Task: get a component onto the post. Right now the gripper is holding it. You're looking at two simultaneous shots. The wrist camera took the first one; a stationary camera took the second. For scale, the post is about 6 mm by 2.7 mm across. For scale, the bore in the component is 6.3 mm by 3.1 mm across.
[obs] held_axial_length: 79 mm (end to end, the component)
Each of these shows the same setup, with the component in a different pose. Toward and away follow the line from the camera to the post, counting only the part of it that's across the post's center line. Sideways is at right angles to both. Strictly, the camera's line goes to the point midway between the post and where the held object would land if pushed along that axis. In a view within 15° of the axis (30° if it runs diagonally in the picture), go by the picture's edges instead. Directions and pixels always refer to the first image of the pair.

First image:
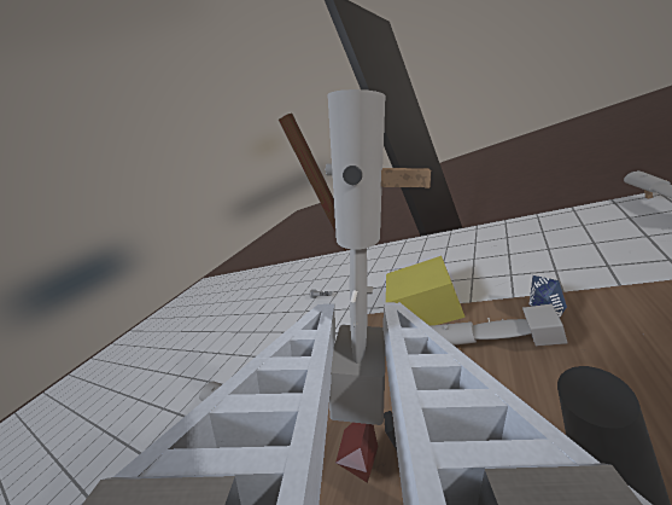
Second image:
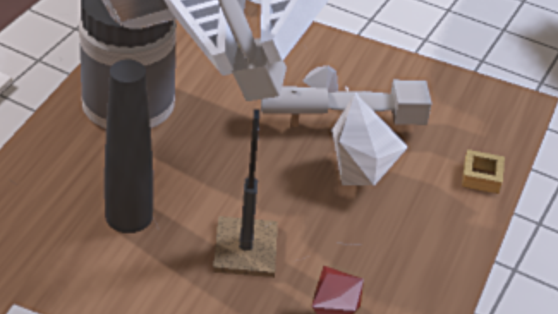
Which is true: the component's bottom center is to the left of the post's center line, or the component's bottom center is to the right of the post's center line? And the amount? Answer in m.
Left, 0.0028 m
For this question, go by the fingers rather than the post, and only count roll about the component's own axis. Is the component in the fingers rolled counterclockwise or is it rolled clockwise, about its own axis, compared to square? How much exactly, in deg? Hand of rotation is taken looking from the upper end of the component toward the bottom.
Clockwise, 7°
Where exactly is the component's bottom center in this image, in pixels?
(360, 392)

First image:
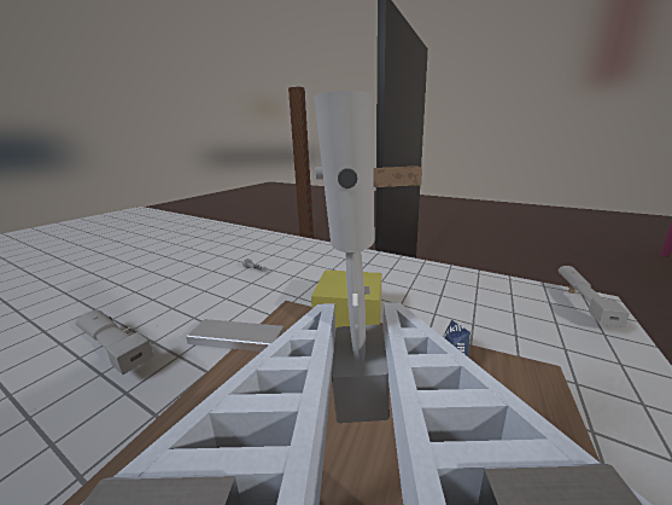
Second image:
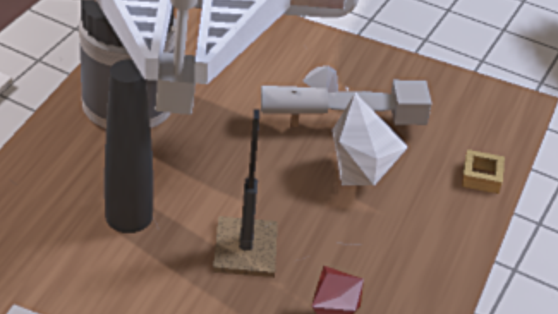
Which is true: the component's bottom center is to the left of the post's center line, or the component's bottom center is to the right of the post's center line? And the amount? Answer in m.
Right, 0.0310 m
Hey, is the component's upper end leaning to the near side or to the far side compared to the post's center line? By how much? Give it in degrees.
Near side, 1°
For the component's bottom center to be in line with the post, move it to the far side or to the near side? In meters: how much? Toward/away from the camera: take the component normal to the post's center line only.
Far side, 0.0090 m
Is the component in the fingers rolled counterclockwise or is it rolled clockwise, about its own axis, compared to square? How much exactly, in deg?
Counterclockwise, 1°
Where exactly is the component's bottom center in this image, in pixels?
(362, 391)

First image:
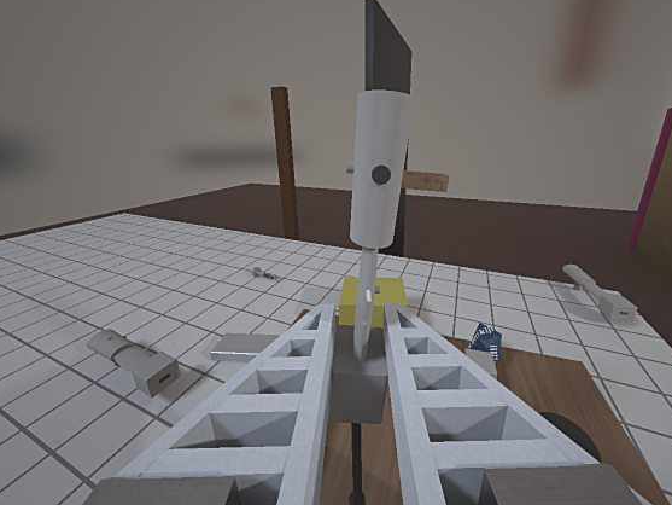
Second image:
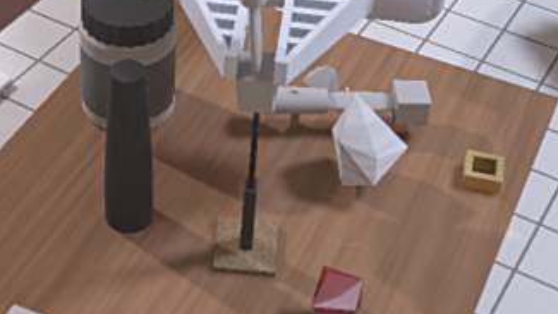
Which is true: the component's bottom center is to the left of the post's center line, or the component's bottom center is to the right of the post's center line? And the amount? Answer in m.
Left, 0.0001 m
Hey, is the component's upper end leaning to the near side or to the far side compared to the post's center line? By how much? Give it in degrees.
Far side, 1°
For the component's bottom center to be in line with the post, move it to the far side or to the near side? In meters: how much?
Near side, 0.0013 m
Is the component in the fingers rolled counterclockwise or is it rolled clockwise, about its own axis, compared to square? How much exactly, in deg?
0°
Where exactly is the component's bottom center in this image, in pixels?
(355, 392)

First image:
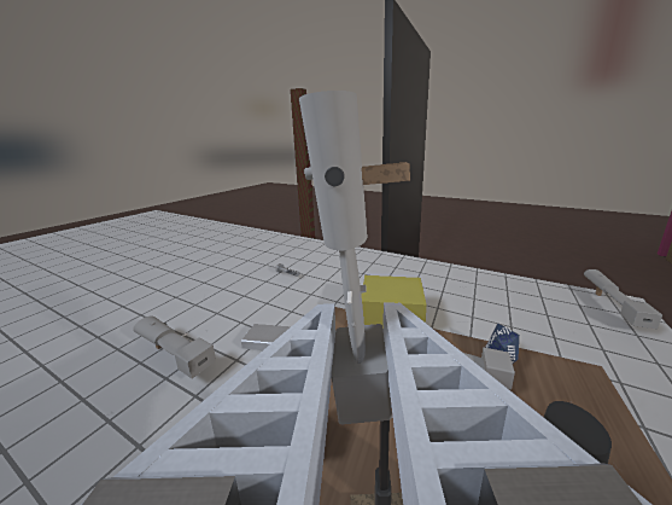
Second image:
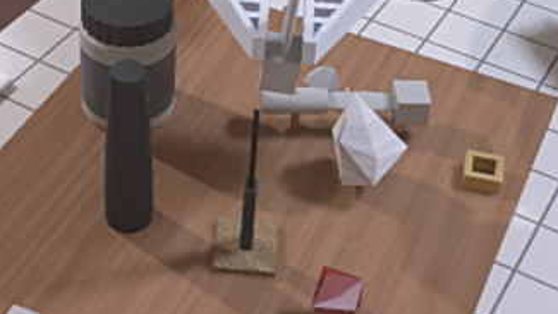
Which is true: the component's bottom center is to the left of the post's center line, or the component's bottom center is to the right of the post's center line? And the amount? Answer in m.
Left, 0.0064 m
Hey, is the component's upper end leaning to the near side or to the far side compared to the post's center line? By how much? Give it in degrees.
Near side, 1°
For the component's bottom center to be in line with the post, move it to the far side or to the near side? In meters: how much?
Far side, 0.0078 m
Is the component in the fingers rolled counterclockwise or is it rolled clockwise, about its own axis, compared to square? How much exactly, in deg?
0°
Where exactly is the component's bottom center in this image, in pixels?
(364, 392)
